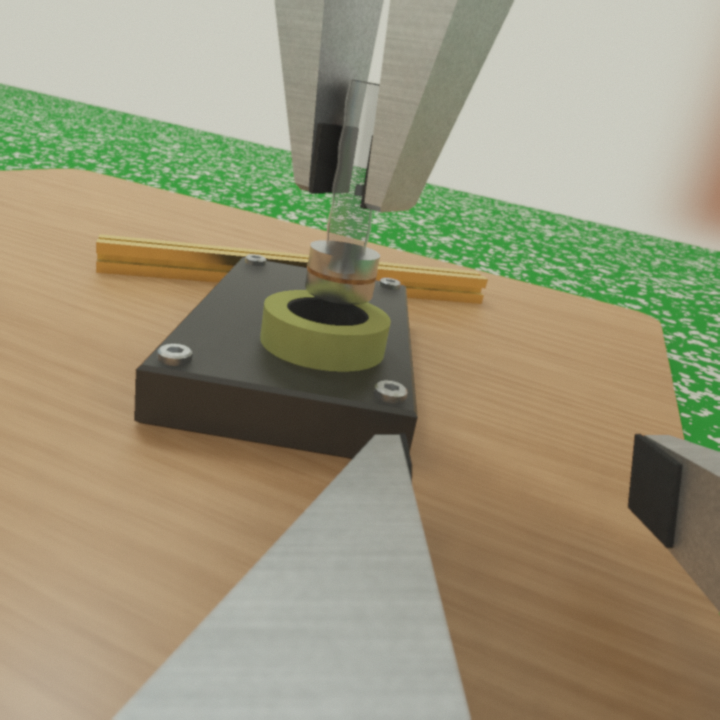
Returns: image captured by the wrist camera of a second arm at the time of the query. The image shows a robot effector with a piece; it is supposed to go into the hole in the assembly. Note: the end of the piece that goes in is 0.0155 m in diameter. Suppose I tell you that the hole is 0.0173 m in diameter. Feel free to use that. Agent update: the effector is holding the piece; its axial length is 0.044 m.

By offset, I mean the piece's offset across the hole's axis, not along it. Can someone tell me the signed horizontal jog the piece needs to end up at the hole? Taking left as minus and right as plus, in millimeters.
-2 mm
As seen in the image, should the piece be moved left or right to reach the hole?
Left
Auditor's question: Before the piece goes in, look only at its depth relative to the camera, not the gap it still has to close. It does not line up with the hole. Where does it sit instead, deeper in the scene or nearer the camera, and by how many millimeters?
Deeper in the scene, 5 mm
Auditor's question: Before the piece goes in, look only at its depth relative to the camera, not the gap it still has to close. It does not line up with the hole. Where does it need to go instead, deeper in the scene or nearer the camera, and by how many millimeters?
Nearer the camera, 5 mm
